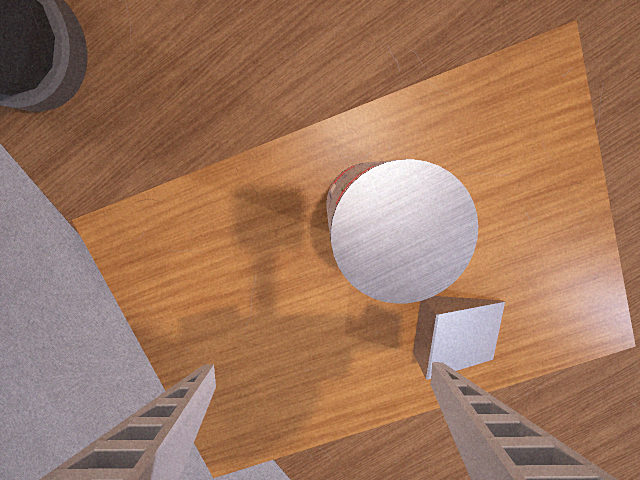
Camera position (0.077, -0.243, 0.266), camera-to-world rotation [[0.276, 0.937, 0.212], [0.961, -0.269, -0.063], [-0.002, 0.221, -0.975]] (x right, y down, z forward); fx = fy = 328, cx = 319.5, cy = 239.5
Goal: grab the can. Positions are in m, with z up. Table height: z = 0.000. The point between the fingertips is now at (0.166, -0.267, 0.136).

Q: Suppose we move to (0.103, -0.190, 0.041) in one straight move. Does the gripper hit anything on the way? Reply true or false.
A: true

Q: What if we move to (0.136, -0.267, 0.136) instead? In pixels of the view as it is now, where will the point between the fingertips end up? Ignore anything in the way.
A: (303, 315)

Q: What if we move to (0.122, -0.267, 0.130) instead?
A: (296, 282)
